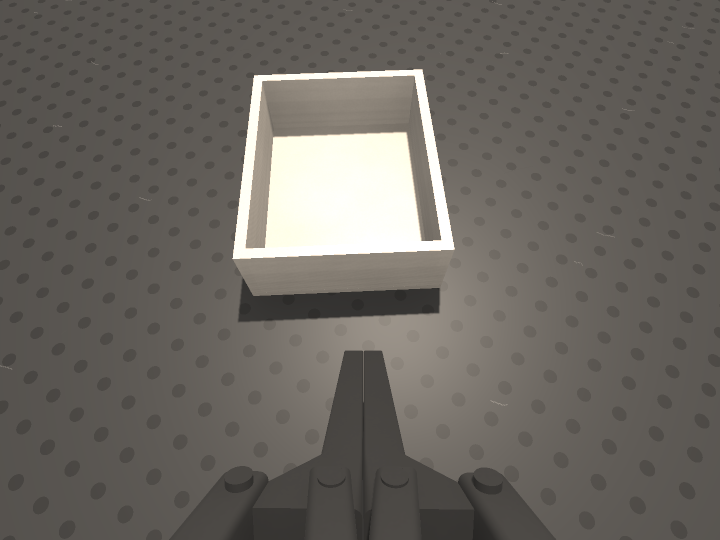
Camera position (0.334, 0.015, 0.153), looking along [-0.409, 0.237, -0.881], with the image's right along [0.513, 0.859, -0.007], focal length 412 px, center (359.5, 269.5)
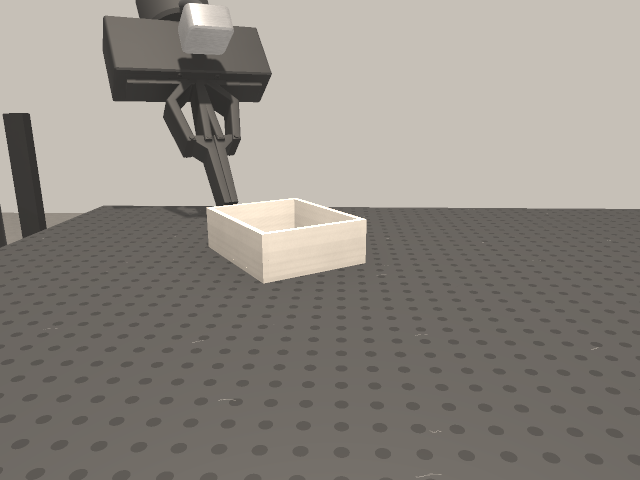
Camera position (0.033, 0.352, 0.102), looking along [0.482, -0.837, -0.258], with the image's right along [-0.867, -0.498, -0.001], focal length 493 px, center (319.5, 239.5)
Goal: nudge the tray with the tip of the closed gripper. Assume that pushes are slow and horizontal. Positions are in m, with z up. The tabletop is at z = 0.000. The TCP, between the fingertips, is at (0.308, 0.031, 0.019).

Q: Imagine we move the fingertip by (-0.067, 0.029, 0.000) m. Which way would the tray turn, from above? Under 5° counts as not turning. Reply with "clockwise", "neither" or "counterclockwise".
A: neither

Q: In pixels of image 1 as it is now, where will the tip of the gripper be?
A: (340, 203)

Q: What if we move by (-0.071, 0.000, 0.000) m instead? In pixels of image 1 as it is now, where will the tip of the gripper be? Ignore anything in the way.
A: (270, 227)

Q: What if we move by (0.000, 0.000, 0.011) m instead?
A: (363, 376)
